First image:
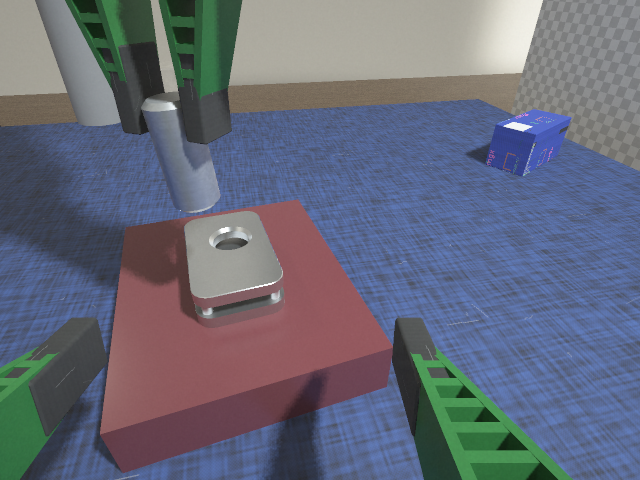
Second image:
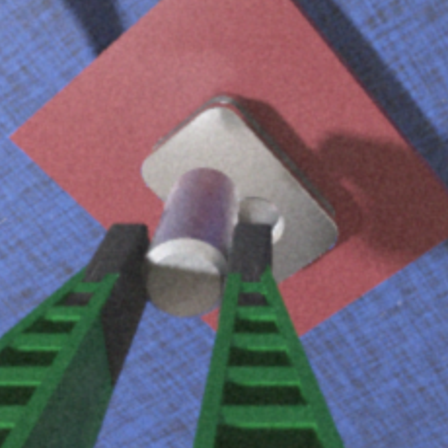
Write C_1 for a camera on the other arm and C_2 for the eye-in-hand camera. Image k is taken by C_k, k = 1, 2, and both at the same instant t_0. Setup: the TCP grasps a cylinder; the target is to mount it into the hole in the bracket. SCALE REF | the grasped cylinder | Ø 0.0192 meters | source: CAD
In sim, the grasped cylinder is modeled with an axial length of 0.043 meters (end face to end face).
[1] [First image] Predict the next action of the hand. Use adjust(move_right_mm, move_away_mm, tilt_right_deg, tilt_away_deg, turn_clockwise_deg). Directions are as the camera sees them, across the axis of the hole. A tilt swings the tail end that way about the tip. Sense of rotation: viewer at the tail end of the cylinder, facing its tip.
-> adjust(12.0, 31.8, 4, 0, 0)
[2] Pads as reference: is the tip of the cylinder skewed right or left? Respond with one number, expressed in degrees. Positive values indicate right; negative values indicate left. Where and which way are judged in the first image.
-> 3.3
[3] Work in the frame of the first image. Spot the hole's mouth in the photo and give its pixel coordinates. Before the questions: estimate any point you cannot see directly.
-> [230, 237]
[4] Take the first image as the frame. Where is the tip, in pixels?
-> [198, 203]
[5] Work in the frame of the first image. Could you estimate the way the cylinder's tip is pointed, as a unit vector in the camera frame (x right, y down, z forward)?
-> [0.06, 0.81, 0.58]
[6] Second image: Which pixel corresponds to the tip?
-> [205, 196]
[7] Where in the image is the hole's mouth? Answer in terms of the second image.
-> [252, 223]
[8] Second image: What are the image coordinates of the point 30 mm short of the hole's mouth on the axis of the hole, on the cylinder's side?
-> [246, 271]
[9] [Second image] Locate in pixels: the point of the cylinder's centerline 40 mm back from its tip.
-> [186, 276]
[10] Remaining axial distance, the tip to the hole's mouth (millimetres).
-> 40 mm
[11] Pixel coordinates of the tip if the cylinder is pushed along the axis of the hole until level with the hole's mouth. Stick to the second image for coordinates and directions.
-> [223, 143]
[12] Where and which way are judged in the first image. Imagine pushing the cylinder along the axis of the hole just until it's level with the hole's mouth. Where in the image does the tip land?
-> [212, 277]
